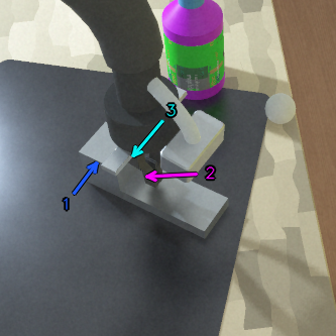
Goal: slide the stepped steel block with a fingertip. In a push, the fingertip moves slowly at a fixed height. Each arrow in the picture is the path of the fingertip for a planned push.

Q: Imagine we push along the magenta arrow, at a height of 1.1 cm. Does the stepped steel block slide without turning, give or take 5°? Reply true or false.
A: false
